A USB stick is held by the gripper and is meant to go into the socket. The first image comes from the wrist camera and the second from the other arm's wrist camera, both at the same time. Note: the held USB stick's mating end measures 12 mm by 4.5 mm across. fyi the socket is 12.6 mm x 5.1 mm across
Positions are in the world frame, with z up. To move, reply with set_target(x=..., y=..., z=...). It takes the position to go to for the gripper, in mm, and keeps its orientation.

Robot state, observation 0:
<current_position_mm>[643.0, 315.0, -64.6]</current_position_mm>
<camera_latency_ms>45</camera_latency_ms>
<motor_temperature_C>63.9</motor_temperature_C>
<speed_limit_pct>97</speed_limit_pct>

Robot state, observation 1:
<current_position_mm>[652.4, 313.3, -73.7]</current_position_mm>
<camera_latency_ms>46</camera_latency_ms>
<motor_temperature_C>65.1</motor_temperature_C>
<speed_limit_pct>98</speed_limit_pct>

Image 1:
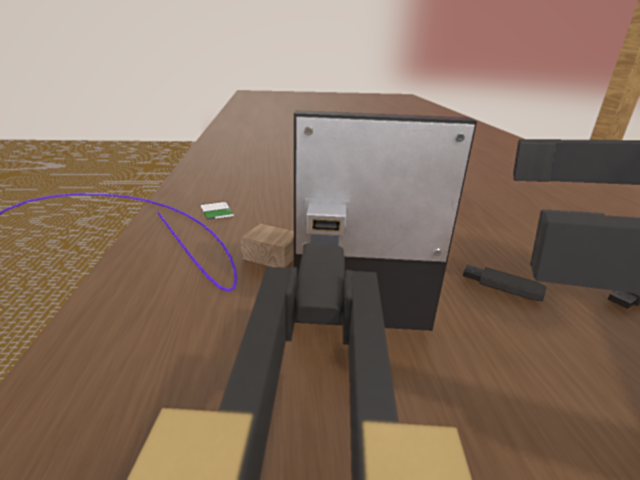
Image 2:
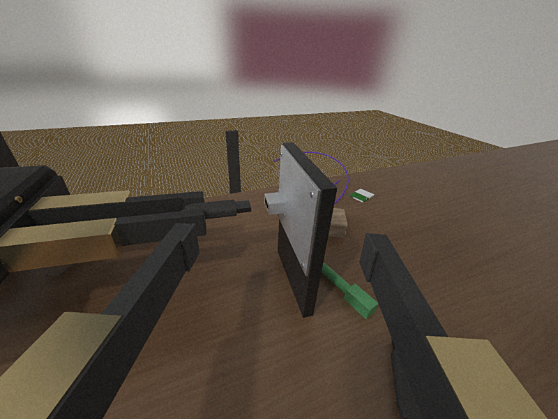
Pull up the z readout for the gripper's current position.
-73.7
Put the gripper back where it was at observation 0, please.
set_target(x=643.0, y=315.0, z=-64.6)
